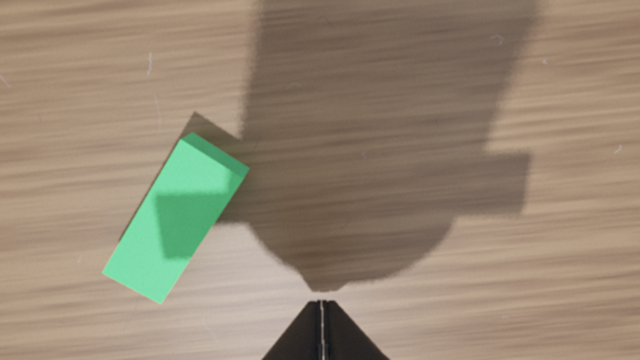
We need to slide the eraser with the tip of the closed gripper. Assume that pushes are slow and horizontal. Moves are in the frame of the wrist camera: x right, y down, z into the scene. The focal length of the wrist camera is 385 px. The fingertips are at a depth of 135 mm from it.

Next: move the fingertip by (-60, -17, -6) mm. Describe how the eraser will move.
It slides, and turns clockwise by about 30° (seen from above).

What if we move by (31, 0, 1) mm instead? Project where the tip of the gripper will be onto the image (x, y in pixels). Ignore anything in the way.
(408, 305)
